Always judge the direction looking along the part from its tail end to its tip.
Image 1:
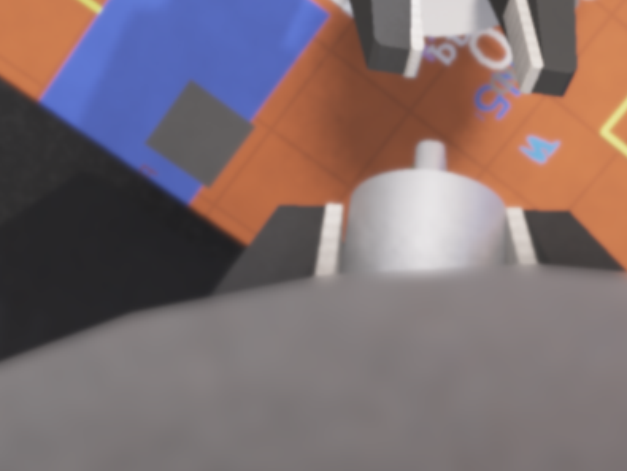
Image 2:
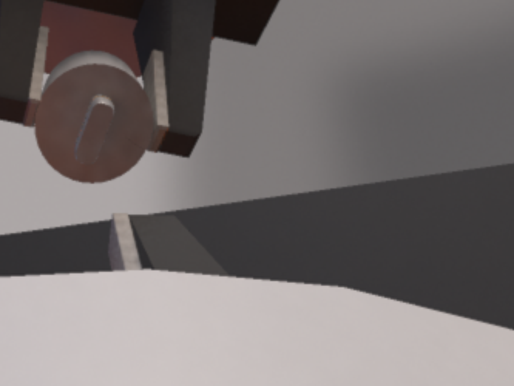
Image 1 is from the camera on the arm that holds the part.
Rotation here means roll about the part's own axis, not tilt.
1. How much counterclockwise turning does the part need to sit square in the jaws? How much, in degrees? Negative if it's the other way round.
-7.2
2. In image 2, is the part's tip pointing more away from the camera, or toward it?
toward
